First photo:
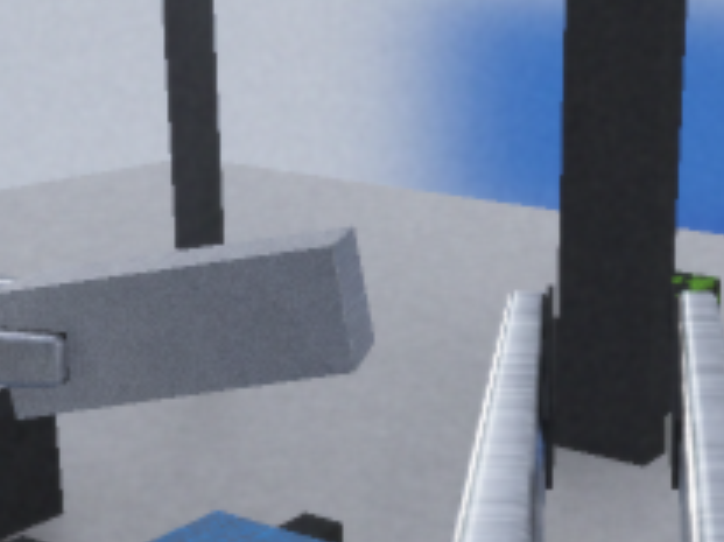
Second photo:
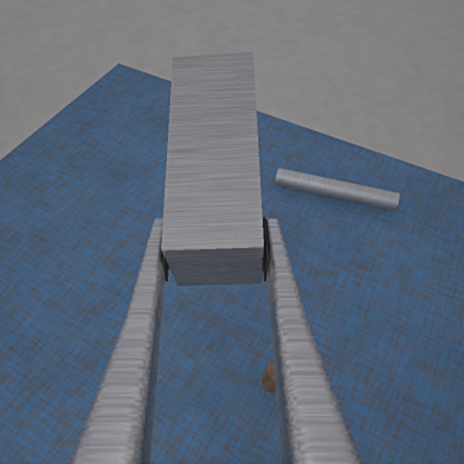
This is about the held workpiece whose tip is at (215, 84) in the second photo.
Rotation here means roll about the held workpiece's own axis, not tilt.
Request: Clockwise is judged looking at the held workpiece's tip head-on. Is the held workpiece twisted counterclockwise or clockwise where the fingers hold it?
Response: clockwise
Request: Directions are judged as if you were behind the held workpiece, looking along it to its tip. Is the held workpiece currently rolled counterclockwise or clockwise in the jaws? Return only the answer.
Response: counterclockwise
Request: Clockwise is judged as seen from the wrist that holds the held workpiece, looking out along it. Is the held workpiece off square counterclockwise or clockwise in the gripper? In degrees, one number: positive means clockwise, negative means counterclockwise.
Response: -4.5
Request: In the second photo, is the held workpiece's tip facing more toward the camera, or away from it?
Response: away
